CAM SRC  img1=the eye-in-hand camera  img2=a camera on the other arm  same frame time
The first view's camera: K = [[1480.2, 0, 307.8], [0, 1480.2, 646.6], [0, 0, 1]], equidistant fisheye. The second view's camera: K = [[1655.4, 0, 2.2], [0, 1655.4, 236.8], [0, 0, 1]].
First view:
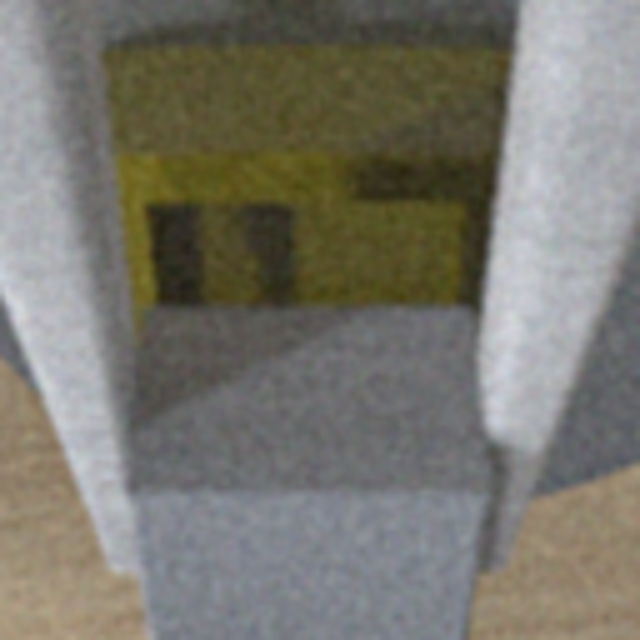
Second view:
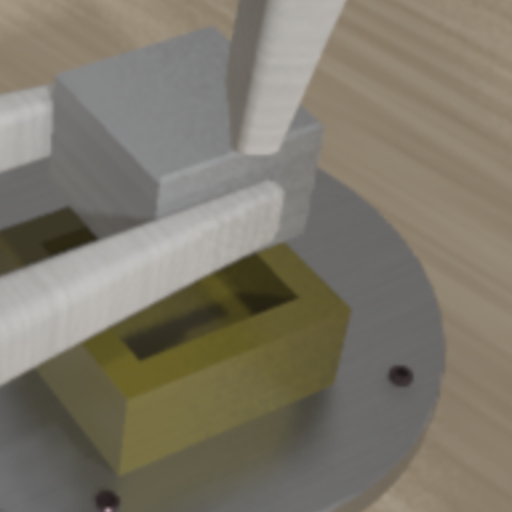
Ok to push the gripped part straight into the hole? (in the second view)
Yes. It's lined up and straight, so guide it straight in.
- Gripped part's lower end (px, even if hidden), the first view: (308, 409)
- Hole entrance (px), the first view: (308, 316)
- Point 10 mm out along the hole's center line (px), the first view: (308, 381)
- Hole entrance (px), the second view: (167, 270)
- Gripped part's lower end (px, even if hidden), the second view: (173, 210)
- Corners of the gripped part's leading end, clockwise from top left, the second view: (54, 186), (197, 137), (296, 235), (147, 292)
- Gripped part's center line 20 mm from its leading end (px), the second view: (185, 120)
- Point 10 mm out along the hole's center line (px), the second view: (173, 228)
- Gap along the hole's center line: 14.5 mm
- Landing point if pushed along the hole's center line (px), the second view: (166, 270)
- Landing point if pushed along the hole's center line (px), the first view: (308, 314)

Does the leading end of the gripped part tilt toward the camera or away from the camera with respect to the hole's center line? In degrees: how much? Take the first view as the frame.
0°
